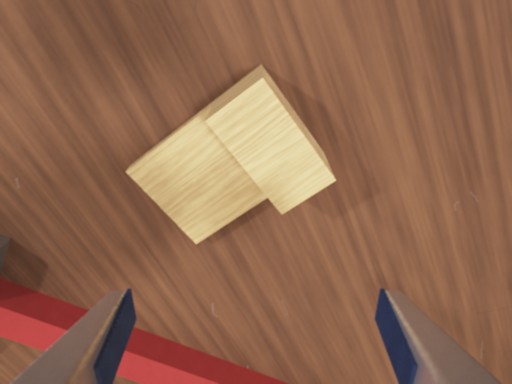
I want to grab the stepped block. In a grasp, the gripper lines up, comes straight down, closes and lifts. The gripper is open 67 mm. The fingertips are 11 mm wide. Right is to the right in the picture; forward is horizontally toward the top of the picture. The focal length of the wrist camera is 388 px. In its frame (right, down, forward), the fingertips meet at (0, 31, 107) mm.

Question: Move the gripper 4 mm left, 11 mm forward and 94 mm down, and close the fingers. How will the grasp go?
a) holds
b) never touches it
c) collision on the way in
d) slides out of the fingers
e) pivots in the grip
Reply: c
